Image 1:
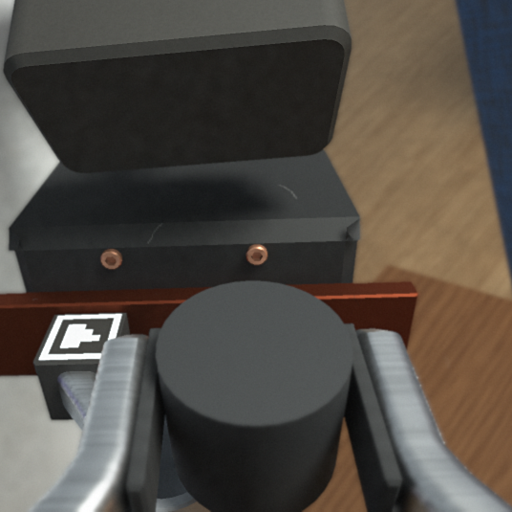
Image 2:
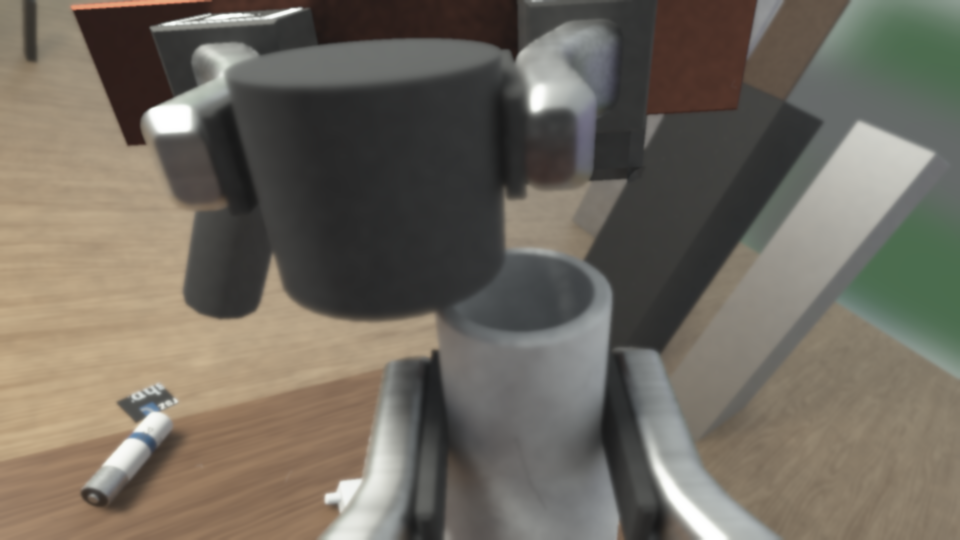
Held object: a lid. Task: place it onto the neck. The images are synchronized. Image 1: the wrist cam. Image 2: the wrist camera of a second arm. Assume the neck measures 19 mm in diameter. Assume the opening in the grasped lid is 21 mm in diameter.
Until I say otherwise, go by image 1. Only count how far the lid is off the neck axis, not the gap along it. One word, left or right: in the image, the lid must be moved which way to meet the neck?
left
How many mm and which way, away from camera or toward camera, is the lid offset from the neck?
2.7 mm toward the camera.
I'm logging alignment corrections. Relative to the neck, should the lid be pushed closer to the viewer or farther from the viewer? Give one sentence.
It should be pushed farther from the viewer.
